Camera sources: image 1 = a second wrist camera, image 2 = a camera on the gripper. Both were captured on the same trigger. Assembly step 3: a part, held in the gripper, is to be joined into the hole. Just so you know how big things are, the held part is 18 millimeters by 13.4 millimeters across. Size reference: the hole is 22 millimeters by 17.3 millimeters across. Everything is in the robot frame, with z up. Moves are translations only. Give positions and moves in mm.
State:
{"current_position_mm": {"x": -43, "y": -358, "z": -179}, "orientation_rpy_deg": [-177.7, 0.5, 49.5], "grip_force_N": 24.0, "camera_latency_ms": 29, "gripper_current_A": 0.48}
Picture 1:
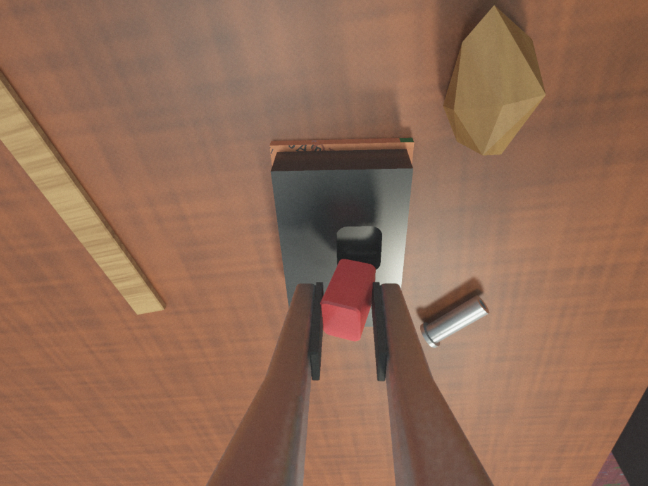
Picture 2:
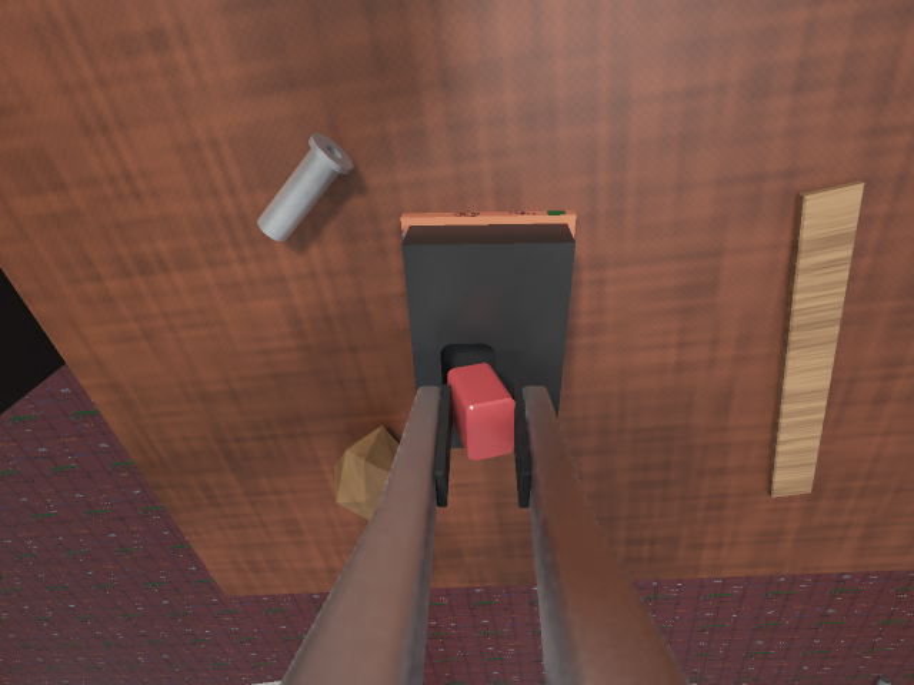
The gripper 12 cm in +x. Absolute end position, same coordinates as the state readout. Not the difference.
{"x": 77, "y": -358, "z": -179}
